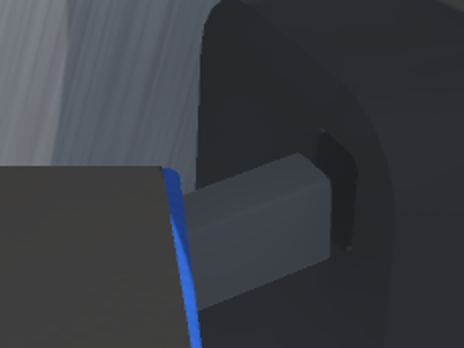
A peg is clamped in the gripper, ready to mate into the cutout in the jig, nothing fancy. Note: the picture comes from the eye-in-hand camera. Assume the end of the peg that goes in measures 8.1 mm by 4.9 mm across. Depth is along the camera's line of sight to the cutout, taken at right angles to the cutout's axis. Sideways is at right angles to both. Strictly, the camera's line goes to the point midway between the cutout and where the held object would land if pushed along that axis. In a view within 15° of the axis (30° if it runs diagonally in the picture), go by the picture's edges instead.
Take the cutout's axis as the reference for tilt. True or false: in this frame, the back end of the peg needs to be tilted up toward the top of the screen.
True
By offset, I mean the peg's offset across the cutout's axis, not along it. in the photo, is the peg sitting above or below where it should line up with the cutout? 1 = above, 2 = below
2
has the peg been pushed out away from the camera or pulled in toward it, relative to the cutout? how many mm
pushed out away from the camera, 0.6 mm
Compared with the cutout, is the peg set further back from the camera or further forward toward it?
Further back
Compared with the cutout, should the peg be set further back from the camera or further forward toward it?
Further forward
